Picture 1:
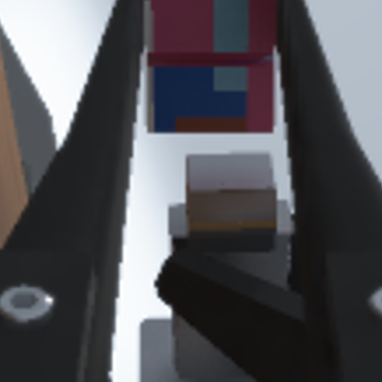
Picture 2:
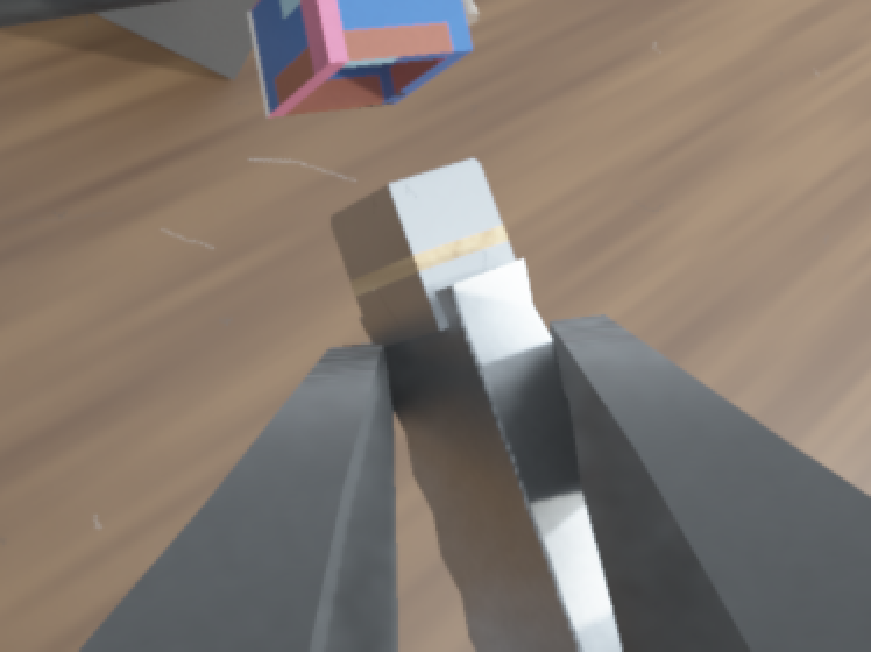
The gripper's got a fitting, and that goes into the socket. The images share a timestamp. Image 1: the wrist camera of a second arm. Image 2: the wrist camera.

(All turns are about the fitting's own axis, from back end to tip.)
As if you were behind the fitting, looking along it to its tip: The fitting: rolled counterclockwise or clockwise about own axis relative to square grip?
clockwise

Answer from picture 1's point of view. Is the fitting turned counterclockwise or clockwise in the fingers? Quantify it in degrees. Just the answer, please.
29° counterclockwise

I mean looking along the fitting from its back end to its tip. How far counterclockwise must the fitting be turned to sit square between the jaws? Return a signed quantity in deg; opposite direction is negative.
29
